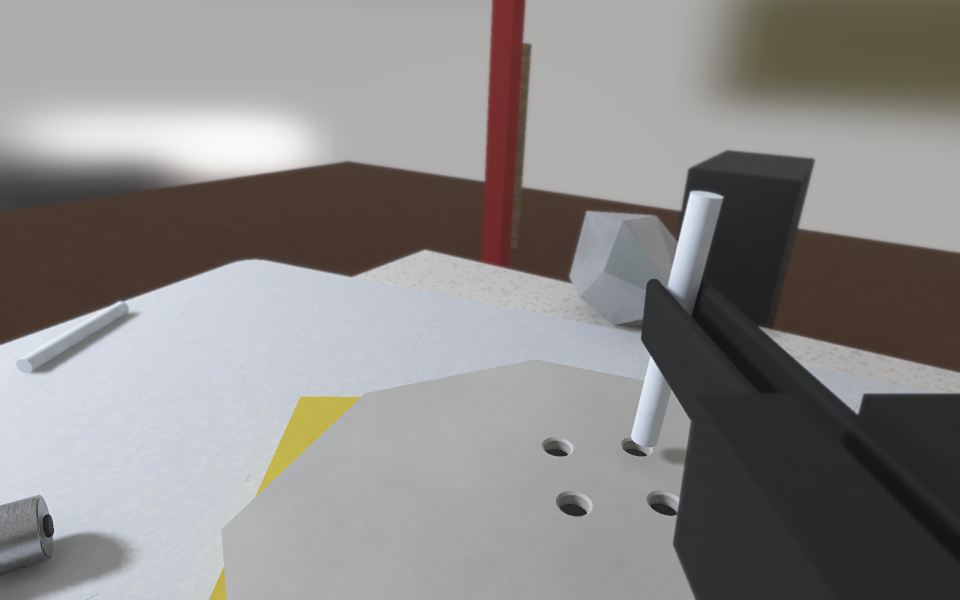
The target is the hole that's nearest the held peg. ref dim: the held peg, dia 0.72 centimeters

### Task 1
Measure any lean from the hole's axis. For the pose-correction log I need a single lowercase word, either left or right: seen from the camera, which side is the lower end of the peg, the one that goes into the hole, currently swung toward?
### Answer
left

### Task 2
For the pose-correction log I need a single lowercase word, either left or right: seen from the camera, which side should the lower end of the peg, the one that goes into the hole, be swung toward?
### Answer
right
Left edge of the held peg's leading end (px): (631, 435)
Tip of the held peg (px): (644, 439)

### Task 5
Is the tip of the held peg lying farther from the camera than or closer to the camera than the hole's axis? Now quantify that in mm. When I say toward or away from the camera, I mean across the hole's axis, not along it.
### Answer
4 mm closer

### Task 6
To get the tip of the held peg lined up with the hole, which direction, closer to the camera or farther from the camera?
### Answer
Farther
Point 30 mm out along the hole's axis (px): (652, 353)
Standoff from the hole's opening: 5 mm
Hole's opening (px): (636, 446)

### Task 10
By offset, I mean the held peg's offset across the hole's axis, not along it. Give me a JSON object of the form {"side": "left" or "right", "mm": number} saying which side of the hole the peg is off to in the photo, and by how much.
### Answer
{"side": "right", "mm": 2}

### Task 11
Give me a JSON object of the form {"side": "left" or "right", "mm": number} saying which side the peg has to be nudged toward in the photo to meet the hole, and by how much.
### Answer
{"side": "left", "mm": 2}
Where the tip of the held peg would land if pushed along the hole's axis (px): (641, 455)
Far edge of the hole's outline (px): (638, 439)
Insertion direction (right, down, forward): [-0.04, 0.93, 0.37]
